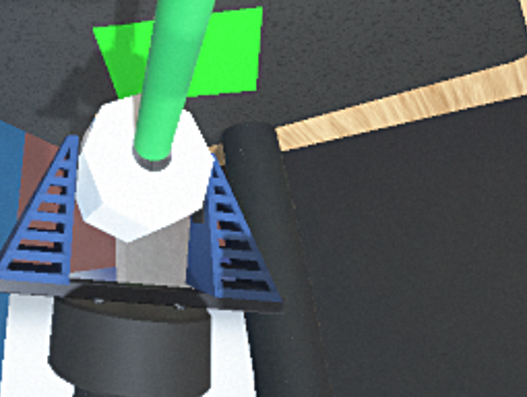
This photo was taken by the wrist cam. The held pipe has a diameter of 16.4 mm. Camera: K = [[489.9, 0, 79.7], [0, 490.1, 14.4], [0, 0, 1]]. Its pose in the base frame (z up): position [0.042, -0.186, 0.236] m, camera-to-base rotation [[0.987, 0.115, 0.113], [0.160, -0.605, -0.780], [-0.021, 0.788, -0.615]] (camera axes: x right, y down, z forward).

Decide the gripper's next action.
Tilt the held pipe's rear end 10.9° to the right and 9.2° toward the bottom of the picture, pivoting on its tip. Move the held pipe 2.5 mm toward the bottom of the picture. Then slide it straight in.
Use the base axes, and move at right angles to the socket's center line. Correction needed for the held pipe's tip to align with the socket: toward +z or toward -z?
+z
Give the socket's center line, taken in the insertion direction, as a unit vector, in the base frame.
[-0.03, -1.00, -0.09]
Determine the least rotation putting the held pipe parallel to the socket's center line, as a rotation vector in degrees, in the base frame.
[9, 1, -11]
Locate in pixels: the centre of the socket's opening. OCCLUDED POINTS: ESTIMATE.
(152, 150)
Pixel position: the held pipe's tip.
(152, 142)
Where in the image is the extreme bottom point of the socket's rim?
(153, 172)
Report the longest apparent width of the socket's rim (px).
46
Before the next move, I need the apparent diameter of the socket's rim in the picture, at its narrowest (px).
39
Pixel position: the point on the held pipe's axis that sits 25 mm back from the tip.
(159, 112)
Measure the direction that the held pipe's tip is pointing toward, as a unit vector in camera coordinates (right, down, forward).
[0.00, 0.67, 0.75]
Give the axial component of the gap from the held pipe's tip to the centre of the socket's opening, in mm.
2.1
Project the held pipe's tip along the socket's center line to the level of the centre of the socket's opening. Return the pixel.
(151, 144)
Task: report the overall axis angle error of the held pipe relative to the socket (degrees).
14.3
